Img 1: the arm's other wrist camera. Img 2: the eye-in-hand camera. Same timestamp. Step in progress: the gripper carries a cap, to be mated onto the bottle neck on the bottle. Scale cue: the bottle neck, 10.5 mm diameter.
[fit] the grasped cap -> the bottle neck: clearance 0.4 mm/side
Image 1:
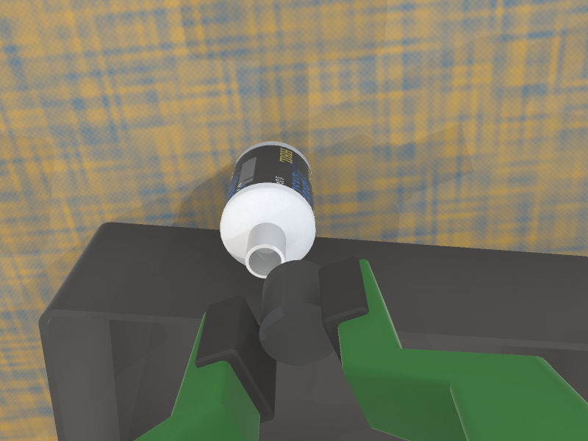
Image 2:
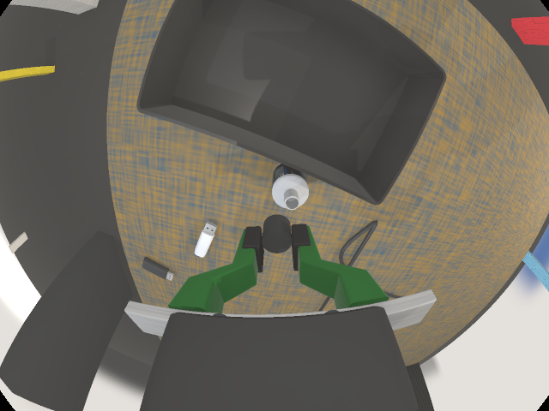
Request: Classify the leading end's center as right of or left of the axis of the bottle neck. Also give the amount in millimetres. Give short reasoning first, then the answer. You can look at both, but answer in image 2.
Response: Leading end at [276, 225], bottle neck at [292, 203]
Gap along the axis ≈ 21.7 mm
Pushed straight on, it lands at [276, 207]
Its miss has a component of 15.6 px left
Scale that way ≈ 1.49 px/mm
Offset = 15.6 / 1.49 = 10.5 mm
=> 10.5 mm left

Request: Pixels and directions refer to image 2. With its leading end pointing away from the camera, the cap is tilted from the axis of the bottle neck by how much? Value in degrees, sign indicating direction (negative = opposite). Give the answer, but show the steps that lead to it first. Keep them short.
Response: If it were straight, the cap would be seen about 34° from end-on
It's seen about 34° from end-on
Its rear end leans 34 - 34 = 0°
=> 0

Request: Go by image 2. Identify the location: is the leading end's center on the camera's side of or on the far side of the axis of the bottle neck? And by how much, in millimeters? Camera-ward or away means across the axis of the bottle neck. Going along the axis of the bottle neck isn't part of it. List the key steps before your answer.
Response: Image 2: leading end at [276, 225], bottle neck at [292, 203]
Image 1: leading end at [298, 289], bottle neck at [265, 262]
Let g be the gap along the axis, d the offset away from image 2's camera, and s the offset to the right in image 2
s ≈ -10.5 mm
In image 2 it looks 11.7 mm out along the axis: 0.47 g + 0.88 d + 0.07 s = 11.7
In image 1 it looks 5.5 mm out along the axis: 0.54 g - 0.74 d + 0.41 s = 5.5
Solving: g = 21.7 mm, d = 2.6 mm
=> 2.6 mm to the far side

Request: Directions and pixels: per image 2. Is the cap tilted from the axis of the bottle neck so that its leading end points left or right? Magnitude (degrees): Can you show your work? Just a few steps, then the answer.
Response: Leading end at [276, 225]
10 mm back along its center line: [277, 235]
If it were straight, that would be at [277, 235]
The difference has a component of 0.0 px left
At about 1.83 px/mm, that's 0.0 / 1.83 = 0.0 mm
Its rear end leans asin(0.0 / 10) = 0° that way
=> 0°
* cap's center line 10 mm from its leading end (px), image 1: [299, 317]
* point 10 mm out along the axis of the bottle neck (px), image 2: [293, 210]
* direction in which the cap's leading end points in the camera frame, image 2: [0.00, -0.47, 0.88]
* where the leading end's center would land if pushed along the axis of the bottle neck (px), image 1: [298, 240]
